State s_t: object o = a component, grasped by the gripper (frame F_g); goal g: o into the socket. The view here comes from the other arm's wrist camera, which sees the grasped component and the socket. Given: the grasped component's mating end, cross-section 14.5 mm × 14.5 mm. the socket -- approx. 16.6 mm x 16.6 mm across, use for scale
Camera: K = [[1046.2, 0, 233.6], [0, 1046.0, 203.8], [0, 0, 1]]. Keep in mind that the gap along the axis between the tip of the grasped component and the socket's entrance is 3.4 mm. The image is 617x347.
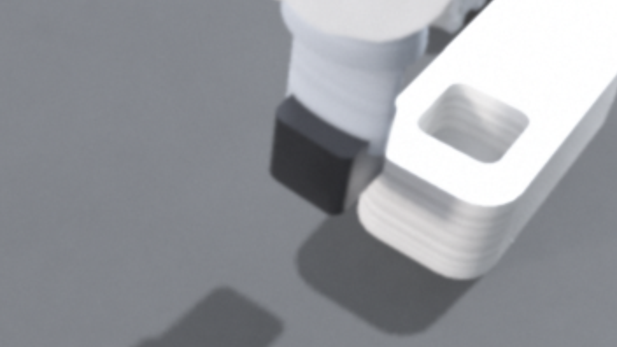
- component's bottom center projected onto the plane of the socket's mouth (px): [323, 185]
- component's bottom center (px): [326, 171]

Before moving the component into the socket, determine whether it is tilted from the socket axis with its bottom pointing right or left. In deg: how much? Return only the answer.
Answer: left, 1.2°

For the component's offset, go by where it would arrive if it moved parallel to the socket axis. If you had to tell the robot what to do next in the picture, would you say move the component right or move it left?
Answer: I'd say move it right.

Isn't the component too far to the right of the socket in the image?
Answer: No

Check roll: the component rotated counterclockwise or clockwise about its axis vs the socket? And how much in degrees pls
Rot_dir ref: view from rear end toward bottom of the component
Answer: clockwise, 1.6°

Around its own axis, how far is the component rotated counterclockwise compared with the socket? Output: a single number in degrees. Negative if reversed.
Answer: -1.6
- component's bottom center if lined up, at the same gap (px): [477, 107]
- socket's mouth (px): [473, 121]

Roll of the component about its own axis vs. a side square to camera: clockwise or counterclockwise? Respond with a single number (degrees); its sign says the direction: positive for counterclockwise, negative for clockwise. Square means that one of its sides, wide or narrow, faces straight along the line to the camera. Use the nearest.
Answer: -28.2

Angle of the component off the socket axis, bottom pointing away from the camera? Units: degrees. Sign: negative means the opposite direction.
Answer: 4.1
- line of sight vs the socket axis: 47.6°

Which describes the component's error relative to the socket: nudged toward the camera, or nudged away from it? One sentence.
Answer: It's nudged toward the camera.

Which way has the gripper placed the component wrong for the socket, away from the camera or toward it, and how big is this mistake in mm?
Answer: Toward the camera, 22.7 mm.
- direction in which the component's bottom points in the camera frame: [-0.04, 0.60, 0.80]
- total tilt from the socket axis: 4.2°
